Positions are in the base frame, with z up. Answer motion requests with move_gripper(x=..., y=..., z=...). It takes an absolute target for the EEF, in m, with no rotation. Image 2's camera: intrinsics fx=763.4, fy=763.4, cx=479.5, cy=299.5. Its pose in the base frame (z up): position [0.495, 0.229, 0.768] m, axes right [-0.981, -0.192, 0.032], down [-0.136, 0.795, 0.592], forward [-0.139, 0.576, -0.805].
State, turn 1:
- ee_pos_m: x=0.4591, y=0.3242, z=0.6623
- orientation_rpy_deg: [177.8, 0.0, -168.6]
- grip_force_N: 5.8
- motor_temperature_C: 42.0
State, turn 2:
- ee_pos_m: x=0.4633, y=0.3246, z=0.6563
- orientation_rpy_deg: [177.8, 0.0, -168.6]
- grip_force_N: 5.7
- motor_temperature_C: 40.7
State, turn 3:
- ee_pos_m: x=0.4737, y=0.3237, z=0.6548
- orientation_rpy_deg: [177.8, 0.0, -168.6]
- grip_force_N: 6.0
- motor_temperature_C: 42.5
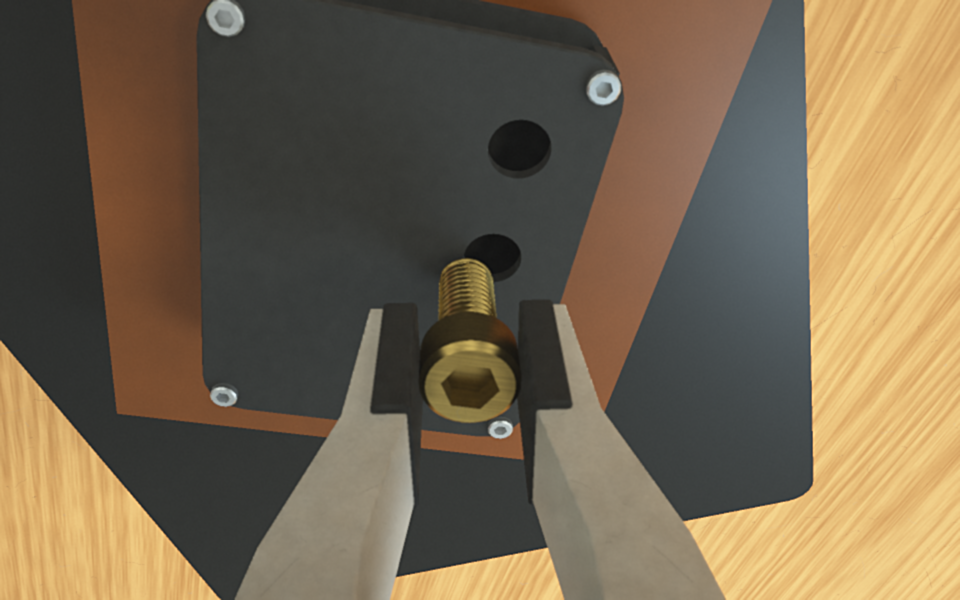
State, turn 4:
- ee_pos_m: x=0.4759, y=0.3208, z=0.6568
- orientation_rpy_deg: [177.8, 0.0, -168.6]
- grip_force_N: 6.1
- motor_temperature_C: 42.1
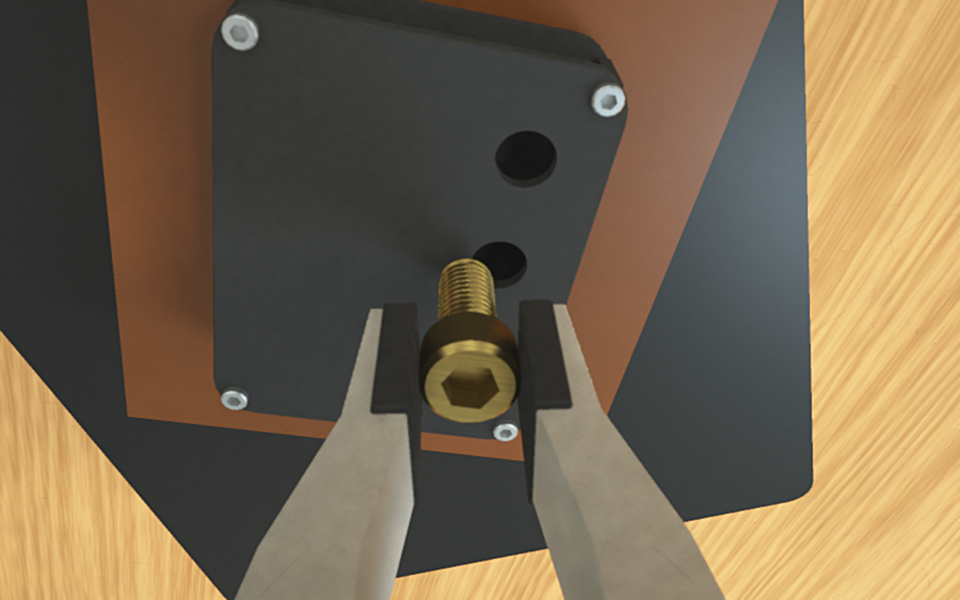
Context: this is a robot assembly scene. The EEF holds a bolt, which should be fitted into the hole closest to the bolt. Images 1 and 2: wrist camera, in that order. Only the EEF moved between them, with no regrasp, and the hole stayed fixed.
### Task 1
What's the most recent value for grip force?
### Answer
6.1 N
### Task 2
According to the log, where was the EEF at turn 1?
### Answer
x=0.4591, y=0.3242, z=0.6623
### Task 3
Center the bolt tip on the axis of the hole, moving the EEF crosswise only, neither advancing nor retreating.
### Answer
move_gripper(x=0.4685, y=0.3194, z=0.6568)
